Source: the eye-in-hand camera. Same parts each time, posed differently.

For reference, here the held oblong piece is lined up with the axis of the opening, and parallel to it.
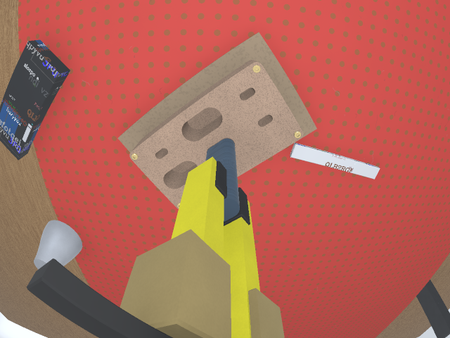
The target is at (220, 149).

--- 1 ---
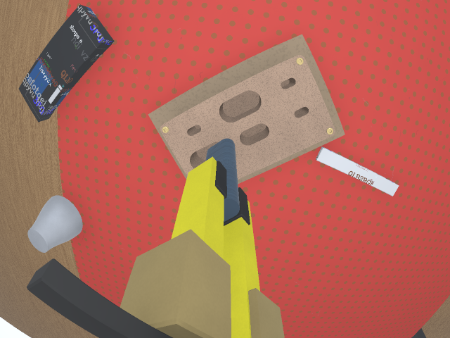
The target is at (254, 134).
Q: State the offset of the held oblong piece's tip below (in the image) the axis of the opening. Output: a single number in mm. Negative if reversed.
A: 13
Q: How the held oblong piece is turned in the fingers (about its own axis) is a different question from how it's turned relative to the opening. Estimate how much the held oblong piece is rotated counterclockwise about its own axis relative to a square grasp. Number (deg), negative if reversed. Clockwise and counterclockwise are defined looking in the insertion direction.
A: 0
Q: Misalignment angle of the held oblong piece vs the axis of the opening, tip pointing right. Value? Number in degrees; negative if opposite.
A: -4
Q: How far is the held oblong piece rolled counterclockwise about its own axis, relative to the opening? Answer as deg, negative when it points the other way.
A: 7
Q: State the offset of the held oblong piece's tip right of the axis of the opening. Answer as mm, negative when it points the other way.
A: -29
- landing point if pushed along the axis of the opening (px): (221, 147)

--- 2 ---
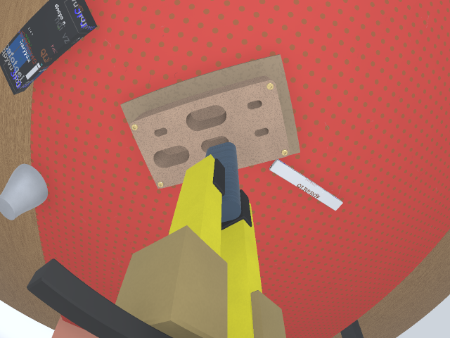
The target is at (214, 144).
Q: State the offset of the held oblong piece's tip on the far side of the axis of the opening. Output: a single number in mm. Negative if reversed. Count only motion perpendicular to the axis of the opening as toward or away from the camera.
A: -3
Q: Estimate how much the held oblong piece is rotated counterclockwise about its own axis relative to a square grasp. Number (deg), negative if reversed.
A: -18
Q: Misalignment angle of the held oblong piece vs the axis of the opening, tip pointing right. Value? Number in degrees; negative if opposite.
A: 0
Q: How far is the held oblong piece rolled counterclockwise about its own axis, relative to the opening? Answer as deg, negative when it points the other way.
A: 1
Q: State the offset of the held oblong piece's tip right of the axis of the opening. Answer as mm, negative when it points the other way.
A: 6
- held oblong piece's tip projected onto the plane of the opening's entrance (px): (221, 142)

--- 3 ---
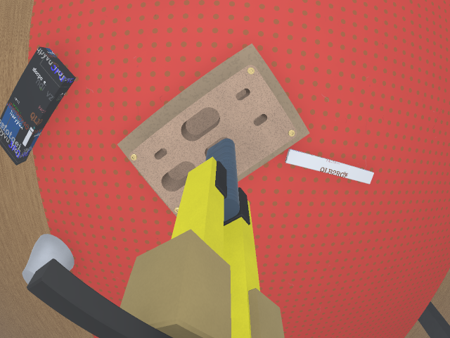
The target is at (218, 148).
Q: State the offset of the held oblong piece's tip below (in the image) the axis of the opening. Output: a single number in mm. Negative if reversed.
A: -1
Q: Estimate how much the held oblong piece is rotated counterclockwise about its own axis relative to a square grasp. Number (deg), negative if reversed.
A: 0
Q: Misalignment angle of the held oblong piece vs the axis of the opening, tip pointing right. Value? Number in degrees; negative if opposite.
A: 2
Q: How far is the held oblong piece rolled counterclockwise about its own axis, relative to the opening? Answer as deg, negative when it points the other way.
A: 0
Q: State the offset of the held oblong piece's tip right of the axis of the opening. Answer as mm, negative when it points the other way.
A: 2
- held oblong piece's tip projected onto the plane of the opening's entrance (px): (220, 147)
